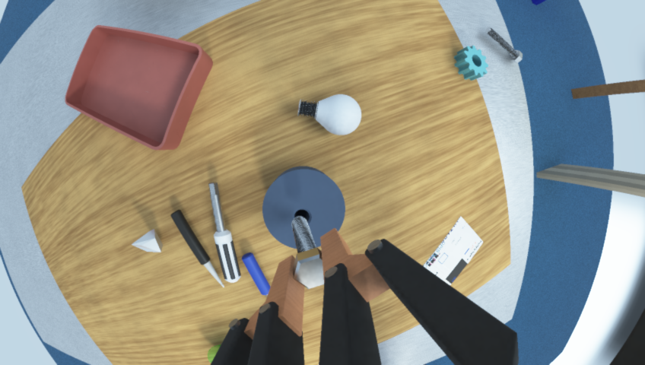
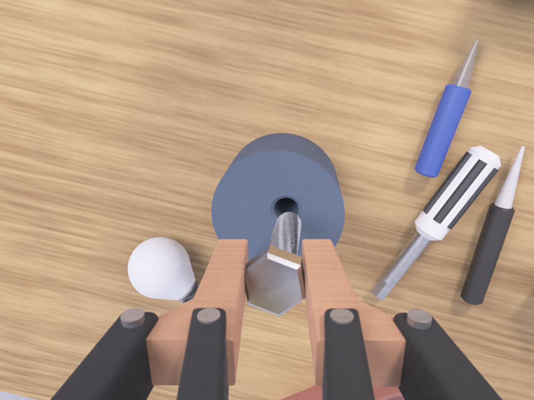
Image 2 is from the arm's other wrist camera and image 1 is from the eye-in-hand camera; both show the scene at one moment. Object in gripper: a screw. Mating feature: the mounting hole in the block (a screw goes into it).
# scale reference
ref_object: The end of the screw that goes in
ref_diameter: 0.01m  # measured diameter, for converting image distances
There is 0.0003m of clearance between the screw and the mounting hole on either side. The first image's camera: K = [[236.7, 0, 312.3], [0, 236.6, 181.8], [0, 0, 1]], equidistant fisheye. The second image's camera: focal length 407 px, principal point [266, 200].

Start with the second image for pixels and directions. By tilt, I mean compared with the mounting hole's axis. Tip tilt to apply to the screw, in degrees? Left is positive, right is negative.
+3°
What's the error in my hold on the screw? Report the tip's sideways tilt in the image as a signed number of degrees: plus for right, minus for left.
3°
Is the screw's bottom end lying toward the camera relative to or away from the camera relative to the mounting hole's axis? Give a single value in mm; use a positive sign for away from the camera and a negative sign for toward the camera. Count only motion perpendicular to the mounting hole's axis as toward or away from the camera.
0.6
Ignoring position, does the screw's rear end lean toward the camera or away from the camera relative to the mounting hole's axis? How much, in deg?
7° toward
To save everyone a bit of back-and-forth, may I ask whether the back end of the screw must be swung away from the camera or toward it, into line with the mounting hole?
Away
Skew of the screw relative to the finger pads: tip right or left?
Right
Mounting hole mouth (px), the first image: [301, 217]
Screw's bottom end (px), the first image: [299, 223]
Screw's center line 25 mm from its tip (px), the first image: [304, 240]
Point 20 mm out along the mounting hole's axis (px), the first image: [302, 226]
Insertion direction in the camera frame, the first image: [-0.06, -0.12, 0.99]
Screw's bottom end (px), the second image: [289, 223]
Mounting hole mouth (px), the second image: [286, 210]
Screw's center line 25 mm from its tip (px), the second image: [283, 244]
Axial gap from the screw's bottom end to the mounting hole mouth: 12.0 mm
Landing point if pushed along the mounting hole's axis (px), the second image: [290, 212]
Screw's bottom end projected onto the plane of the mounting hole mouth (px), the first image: [299, 217]
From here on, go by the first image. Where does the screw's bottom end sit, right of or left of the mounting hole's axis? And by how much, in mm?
1.9 mm left
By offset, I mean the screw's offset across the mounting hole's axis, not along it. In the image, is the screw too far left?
Yes
